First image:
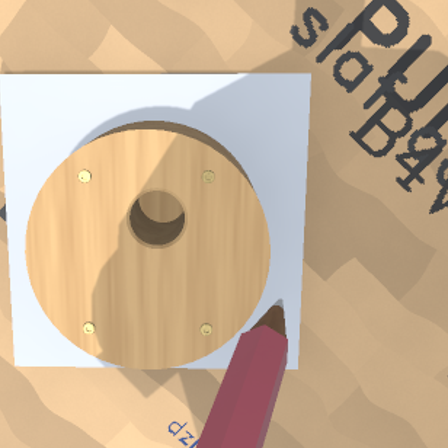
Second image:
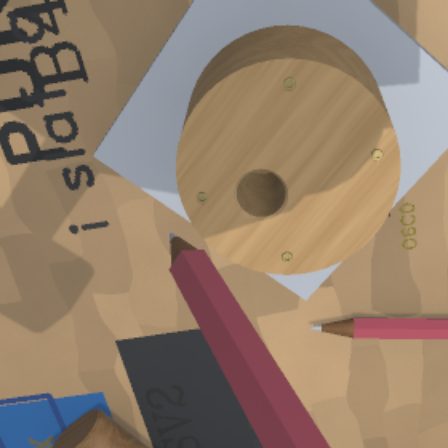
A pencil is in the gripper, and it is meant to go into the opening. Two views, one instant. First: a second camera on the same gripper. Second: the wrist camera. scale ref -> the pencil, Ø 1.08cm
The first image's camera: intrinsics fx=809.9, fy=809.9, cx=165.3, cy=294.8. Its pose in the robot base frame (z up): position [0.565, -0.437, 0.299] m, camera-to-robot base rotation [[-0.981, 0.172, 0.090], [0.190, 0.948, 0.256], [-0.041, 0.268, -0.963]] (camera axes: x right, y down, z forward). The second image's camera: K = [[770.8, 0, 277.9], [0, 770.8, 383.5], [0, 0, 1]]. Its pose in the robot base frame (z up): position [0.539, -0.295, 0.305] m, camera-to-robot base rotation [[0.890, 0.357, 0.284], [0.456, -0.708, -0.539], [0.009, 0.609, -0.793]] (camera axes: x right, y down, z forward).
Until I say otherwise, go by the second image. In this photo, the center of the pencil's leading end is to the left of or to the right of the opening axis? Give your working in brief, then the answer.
Leading end at x=171, y=234, opening at x=260, y=195
Gap along the axis ≈ 75.2 mm
Pushed straight in, it lands at x=194, y=130
Its miss has a component of 72.9 px to the left
Scale that way ≈ 2.96 px/mm
Offset = 72.9 / 2.96 = 24.6 mm
Answer: Left

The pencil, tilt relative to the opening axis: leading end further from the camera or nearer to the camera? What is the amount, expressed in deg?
5 degrees further

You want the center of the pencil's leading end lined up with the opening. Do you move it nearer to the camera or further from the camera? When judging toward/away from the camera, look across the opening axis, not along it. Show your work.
Leading end at x=171, y=234, opening at x=260, y=195
Gap along the axis ≈ 75.2 mm
Pushed straight in, it lands at x=194, y=130
Its miss has a component of 54.9 px nearer to the camera
Scale that way ≈ 2.84 px/mm
Offset = 54.9 / 2.84 = 19.3 mm
Answer: Further

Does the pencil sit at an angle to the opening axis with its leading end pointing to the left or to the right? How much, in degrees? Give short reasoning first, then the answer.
Leading end at x=171, y=234
50 mm back along its center line: x=229, y=333
If it were straight, that would be at x=146, y=347
The difference has a component of 80.4 px to the right
At about 4.98 px/mm, that's 80.4 / 4.98 = 16.1 mm
Its rear end leans asin(16.1 / 50) = 19° that way, so its leading end points to the left
Answer: 19 degrees left
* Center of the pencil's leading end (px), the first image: x=280, y=300
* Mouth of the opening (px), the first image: x=157, y=218
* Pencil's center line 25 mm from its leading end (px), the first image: x=259, y=361
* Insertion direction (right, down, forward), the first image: [0.04, -0.27, 0.96]
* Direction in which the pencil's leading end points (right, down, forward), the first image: [0.28, -0.47, 0.84]
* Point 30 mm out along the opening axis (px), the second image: x=260, y=234
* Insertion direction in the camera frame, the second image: [-0.01, -0.61, 0.79]
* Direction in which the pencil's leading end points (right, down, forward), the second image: [-0.34, -0.55, 0.76]
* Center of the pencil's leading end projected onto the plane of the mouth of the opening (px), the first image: x=257, y=233
